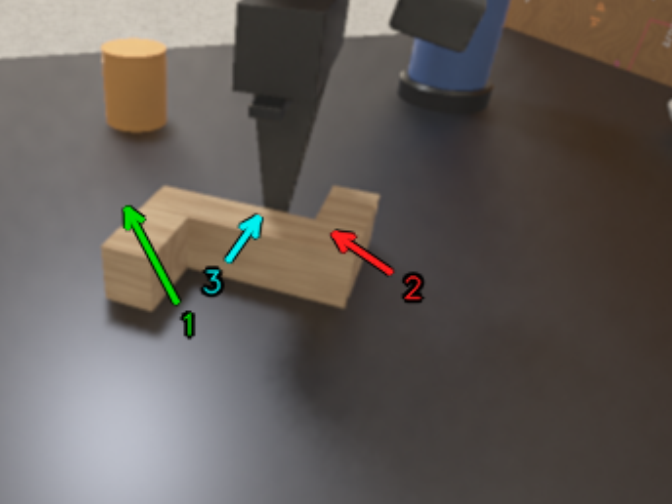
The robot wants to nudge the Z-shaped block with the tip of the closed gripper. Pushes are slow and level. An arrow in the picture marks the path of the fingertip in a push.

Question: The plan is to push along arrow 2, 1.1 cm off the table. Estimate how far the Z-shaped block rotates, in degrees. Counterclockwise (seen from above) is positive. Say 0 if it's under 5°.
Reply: 16
